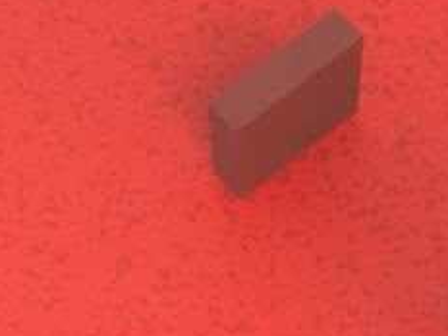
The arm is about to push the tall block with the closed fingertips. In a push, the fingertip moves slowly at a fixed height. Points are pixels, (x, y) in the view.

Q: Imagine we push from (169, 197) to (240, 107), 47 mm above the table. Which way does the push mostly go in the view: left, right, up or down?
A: up

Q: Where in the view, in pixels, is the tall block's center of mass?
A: (286, 106)

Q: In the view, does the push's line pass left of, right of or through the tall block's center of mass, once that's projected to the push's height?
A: Left of it

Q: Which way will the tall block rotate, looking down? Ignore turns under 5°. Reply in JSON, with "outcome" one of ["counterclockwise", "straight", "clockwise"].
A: {"outcome": "clockwise"}
